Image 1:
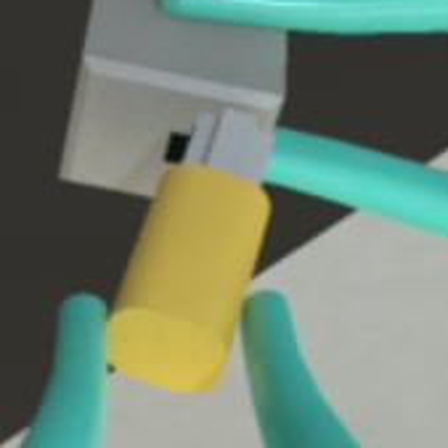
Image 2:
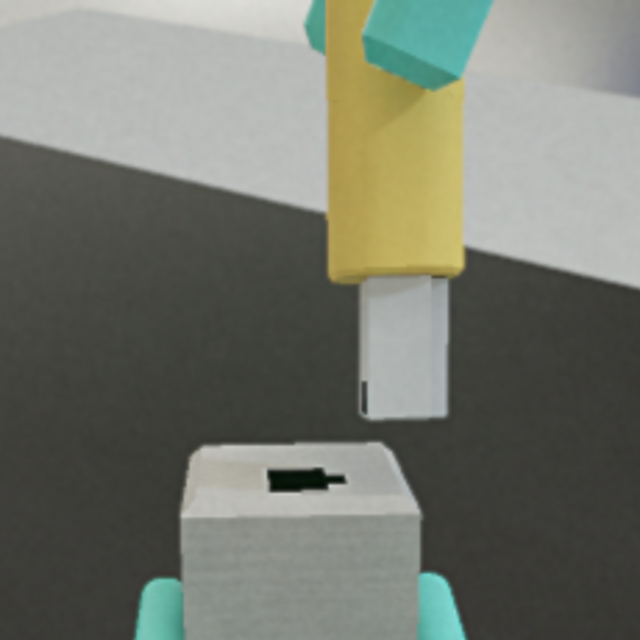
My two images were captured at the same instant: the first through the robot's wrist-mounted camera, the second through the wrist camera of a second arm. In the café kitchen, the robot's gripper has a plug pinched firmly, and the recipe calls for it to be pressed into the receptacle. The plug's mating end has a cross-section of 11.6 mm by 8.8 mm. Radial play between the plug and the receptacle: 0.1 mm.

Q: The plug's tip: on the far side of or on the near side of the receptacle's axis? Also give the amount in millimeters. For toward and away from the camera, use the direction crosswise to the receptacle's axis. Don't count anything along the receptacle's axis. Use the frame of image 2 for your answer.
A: near side, 2.1 mm
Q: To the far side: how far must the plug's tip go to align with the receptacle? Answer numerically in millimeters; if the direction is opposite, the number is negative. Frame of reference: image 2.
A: 2.1
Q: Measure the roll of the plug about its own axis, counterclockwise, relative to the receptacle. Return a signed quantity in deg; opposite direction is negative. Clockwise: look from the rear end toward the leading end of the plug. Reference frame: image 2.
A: -0.2
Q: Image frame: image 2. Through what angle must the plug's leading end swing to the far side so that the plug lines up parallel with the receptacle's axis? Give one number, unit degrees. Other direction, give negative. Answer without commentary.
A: 9.0
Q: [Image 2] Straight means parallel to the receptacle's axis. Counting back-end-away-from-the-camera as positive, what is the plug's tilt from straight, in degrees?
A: 9.0 degrees
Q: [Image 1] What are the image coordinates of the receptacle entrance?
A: [202, 153]
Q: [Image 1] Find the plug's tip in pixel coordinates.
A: [233, 138]
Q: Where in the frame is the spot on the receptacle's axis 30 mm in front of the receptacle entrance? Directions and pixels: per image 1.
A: [188, 290]
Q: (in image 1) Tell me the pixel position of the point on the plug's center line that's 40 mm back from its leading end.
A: [171, 328]
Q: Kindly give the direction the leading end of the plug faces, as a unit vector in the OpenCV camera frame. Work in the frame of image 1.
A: [0.26, -0.74, 0.63]
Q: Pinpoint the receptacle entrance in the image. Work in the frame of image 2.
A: [297, 480]
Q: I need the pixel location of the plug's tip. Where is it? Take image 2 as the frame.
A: [394, 417]
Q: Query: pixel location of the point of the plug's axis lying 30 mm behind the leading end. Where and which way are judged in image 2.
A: [393, 132]
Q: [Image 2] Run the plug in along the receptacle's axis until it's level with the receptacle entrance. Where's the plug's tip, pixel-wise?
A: [393, 484]
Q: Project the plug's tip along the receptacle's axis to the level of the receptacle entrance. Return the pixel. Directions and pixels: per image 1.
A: [235, 106]
